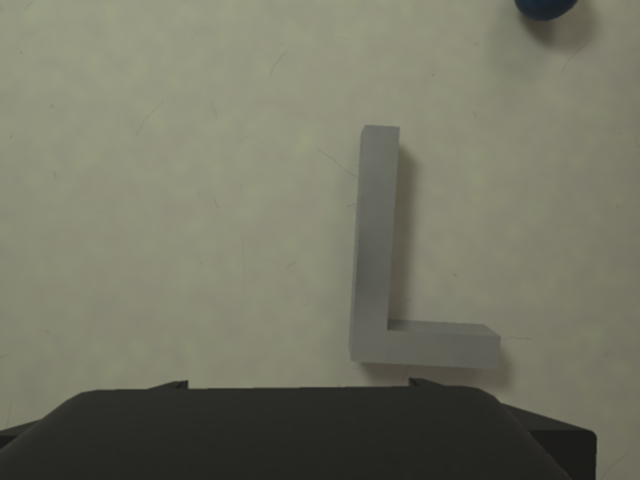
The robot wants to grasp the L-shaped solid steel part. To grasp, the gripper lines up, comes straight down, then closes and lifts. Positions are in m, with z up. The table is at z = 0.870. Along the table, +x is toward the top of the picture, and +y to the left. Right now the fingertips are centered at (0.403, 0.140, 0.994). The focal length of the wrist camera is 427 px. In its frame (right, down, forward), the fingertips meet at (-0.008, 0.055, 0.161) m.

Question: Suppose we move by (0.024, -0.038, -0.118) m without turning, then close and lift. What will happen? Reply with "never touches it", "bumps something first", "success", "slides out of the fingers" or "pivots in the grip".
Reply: success

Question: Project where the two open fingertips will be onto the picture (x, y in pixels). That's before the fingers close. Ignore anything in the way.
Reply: (302, 273) and (430, 272)

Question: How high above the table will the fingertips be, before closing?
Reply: 0.006 m

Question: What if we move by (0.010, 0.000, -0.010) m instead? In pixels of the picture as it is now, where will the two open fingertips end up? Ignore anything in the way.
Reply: (195, 350) and (403, 347)

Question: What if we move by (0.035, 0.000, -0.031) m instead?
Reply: (208, 279) and (395, 277)

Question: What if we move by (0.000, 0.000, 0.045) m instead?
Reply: (136, 455) and (442, 452)

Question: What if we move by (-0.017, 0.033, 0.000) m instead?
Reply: (103, 428) and (321, 426)
